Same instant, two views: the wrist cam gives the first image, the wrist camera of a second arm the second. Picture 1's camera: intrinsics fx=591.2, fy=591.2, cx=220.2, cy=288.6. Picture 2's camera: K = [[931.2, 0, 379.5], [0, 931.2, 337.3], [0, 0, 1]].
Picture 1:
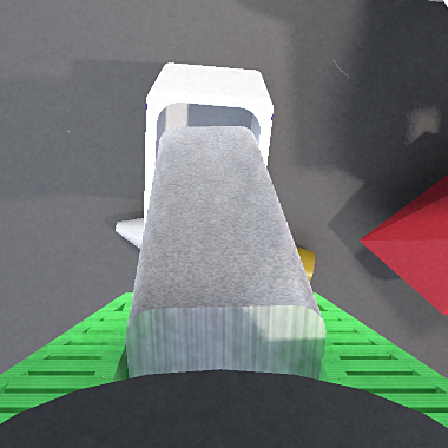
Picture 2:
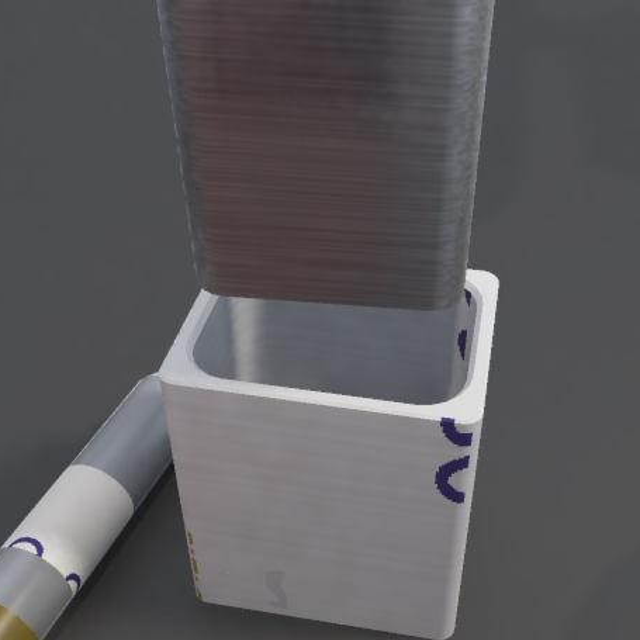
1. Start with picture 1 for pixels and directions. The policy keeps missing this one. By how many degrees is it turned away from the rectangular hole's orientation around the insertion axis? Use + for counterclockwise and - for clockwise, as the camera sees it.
4.6°
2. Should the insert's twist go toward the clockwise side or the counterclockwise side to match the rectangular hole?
clockwise
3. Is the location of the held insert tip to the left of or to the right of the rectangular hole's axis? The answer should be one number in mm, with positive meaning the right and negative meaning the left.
1
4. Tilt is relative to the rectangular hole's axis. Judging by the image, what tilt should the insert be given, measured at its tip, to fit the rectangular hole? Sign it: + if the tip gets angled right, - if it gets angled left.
2.5°
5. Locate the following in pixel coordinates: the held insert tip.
(208, 192)
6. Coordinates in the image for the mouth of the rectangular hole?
(205, 175)
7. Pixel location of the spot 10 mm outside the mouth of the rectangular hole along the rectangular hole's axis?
(204, 186)
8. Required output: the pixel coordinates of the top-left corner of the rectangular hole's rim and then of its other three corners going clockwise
(156, 101), (263, 110), (248, 241), (153, 234)
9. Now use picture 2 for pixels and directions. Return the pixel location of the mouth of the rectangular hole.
(339, 321)
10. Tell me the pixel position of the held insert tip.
(337, 245)
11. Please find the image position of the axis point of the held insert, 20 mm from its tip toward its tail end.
(335, 120)
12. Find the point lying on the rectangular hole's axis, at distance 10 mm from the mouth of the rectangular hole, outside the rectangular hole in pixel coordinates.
(339, 268)
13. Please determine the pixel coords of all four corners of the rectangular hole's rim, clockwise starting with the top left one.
(238, 250), (481, 279), (462, 406), (179, 368)
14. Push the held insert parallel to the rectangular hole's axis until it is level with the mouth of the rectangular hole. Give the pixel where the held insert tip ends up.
(337, 326)
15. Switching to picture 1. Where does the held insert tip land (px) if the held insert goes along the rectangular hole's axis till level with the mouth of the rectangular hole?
(209, 175)
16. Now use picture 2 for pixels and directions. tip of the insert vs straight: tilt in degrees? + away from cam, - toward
+2.5°
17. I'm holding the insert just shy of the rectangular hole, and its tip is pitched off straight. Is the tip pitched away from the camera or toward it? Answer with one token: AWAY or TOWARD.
AWAY
